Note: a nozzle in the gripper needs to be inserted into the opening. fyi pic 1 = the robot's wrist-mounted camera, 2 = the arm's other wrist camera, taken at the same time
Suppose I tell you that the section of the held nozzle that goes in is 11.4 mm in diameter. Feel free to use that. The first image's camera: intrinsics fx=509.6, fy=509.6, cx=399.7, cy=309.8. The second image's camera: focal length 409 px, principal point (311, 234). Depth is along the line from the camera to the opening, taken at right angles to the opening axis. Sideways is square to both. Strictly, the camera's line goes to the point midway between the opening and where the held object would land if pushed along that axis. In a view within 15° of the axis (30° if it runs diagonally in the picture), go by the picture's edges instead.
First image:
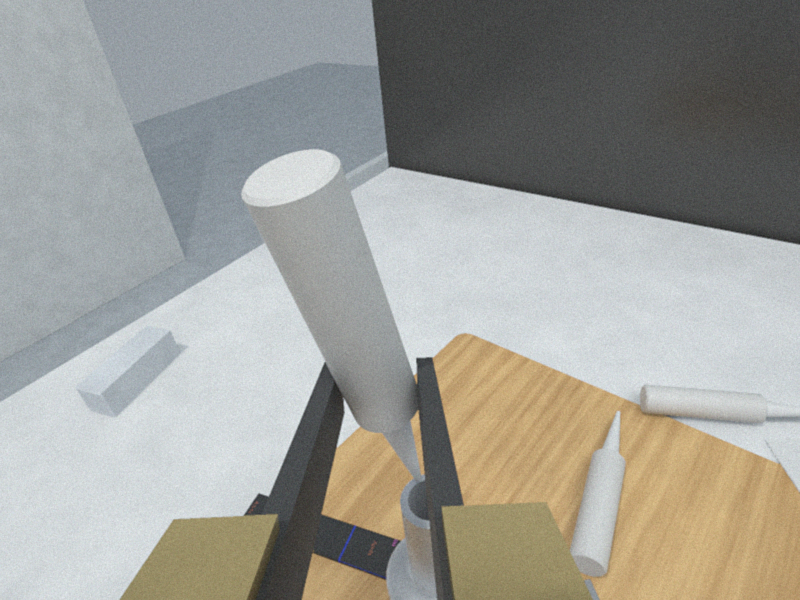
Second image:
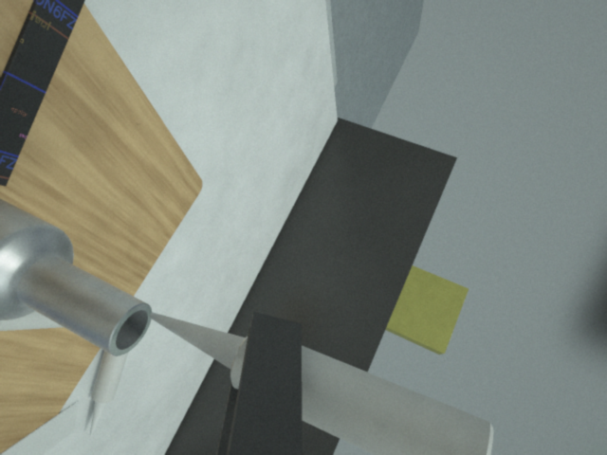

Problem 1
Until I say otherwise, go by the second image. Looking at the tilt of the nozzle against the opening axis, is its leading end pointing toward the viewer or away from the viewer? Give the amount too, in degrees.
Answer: 10 degrees away

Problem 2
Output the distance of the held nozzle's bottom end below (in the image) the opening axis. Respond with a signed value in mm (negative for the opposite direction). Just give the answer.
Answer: -7.2

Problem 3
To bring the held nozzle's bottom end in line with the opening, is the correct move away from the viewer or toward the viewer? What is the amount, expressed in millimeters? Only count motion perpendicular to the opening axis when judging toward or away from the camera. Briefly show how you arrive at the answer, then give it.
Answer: The second image: leading end at (151, 315), opening at (132, 329)
The first image: leading end at (418, 478), opening at (430, 499)
Let g be the gap along the axis, d the offset away from the second image's camera, and s the offset downward in the second image
s ≈ -7.2 mm
In the second image it looks 2.8 mm out along the axis: 0.87 g + 0.49 d + 0.01 s = 2.8
In the first image it looks -3.5 mm across the axis (right is positive): 0.7 d + 0.71 s = -3.5
Solving: g = 2.0 mm, d = 2.3 mm
Final answer: 2.3 mm toward

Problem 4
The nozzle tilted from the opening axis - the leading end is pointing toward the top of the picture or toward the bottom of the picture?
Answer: down
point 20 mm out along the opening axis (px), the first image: (427, 461)
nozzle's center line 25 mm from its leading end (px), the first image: (400, 436)
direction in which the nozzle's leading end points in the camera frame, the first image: [0.24, 0.72, 0.65]
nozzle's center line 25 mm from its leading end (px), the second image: (207, 339)
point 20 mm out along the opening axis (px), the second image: (179, 355)
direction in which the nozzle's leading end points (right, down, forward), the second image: [-0.89, -0.26, 0.37]
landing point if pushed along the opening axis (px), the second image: (147, 313)
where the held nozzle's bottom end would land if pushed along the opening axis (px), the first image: (418, 482)

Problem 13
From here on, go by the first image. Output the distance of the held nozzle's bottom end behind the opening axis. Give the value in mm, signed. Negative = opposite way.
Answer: 6.8

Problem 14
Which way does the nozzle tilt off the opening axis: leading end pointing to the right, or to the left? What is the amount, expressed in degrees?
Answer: 9 degrees right

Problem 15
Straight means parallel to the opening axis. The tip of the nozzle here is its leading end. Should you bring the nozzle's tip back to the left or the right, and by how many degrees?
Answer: The left, 9°
